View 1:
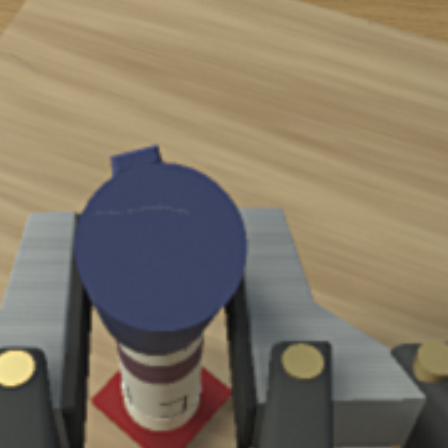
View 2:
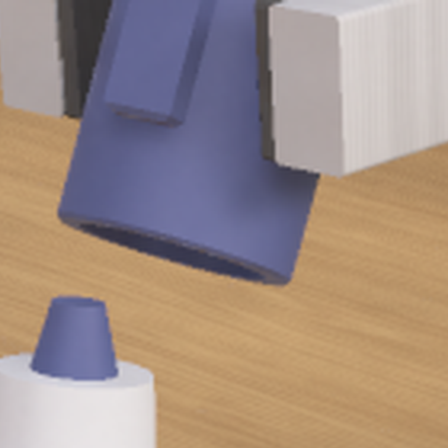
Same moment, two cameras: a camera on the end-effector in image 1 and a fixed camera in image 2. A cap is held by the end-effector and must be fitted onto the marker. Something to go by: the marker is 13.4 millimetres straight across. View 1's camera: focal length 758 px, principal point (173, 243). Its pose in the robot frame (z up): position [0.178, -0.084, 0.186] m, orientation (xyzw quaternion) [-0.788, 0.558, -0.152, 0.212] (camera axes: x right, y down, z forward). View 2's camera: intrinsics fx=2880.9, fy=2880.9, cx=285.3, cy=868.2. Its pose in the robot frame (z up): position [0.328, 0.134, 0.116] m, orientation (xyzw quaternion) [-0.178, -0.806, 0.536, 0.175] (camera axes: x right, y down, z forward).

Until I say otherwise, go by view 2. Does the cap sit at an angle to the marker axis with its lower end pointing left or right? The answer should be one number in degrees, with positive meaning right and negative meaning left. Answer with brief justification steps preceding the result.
Lower end at (173, 252)
10 mm back along its center line: (207, 123)
If it were straight, that would be at (183, 118)
The difference has a component of 25.3 px right
At about 13.24 px/mm, that's 25.3 / 13.24 = 1.9 mm
Its rear end leans asin(1.9 / 10) = 11° that way, so its lower end points left
=> -11
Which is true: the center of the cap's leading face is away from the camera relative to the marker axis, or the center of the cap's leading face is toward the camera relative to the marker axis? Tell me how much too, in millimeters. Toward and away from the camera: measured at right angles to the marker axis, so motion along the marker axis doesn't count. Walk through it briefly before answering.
View 2: lower end at (173, 252), marker at (78, 301)
View 1: lower end at (155, 296), marker at (157, 253)
Let g be the gap along the axis, d the offset away from view 2's camera, and s the offset to the right in view 2
s ≈ 6.8 mm
In view 2 it looks 4.3 mm out along the axis: 0.98 g + 0.18 d = 4.3
In view 1 it looks -6.8 mm out along the axis: 0.49 g - 0.64 d - 0.59 s = -6.8
Solving: g = 3.1 mm, d = 6.8 mm
=> Away, 6.8 mm
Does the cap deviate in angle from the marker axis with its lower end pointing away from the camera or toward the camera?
Toward
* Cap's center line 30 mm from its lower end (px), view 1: (159, 260)
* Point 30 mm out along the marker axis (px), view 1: (154, 142)
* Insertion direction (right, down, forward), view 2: [-0.09, 0.93, 0.36]
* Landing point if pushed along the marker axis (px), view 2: (169, 292)
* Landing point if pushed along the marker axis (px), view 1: (156, 305)
